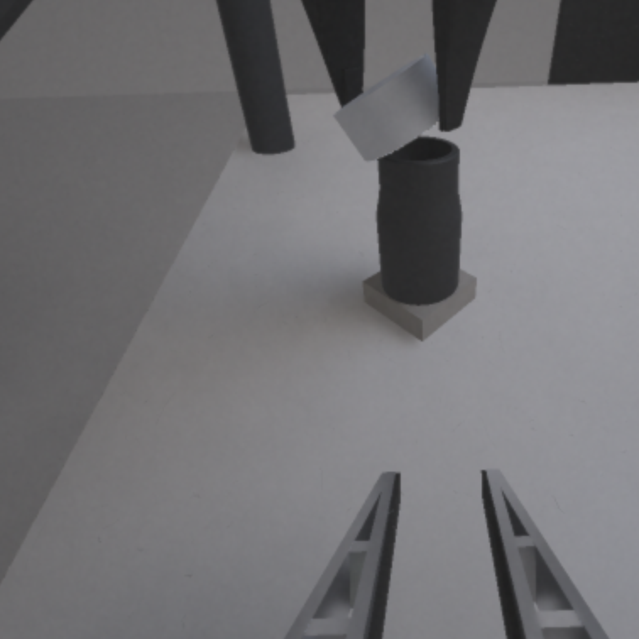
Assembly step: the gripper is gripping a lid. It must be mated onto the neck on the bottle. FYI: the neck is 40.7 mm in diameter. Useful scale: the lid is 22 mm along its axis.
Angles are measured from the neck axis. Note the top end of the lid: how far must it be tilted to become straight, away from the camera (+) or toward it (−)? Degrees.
-5°

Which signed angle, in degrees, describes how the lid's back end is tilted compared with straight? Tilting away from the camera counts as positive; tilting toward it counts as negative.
+5°

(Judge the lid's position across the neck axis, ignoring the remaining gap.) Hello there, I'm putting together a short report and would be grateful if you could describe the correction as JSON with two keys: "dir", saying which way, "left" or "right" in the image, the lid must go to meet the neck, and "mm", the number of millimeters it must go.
{"dir": "right", "mm": 4}

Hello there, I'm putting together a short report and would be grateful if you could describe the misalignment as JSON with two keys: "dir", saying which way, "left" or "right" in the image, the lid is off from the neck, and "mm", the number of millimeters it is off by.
{"dir": "left", "mm": 4}

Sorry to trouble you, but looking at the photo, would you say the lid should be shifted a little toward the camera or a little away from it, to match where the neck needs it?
away

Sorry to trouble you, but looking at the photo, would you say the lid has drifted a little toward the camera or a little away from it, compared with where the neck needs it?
toward

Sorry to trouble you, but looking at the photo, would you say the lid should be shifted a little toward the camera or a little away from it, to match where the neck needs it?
away

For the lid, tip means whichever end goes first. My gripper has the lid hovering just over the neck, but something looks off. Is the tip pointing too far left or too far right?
Too far right.

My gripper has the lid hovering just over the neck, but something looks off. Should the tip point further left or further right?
Further left.
